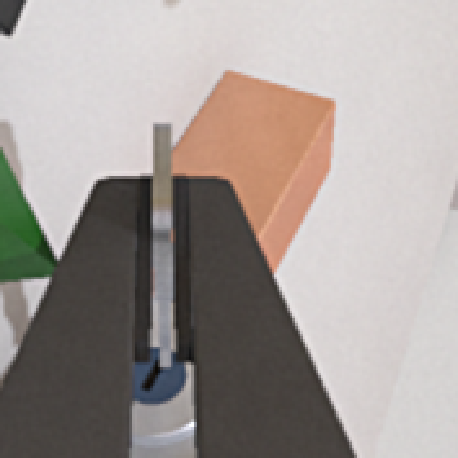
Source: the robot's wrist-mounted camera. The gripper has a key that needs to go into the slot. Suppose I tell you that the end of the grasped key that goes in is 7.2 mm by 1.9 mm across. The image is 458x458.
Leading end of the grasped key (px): (165, 360)
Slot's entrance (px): (153, 375)
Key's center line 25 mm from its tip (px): (164, 282)
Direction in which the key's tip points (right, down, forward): [0.01, 0.66, 0.75]
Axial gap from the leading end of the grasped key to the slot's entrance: 6.9 mm
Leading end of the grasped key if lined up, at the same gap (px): (150, 355)
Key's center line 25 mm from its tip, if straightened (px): (157, 279)
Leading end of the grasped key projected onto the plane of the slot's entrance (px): (167, 380)

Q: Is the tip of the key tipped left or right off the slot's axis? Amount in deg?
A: Left, 3°

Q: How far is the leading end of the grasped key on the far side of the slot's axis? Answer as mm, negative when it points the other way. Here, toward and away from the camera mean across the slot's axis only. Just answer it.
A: -1.5

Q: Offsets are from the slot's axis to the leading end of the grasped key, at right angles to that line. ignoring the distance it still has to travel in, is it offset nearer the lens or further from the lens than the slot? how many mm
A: nearer the lens, 1.5 mm

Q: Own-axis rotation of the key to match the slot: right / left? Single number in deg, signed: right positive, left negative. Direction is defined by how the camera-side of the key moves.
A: -27

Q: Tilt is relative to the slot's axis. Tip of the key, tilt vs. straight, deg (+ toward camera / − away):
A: -2°
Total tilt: 3°
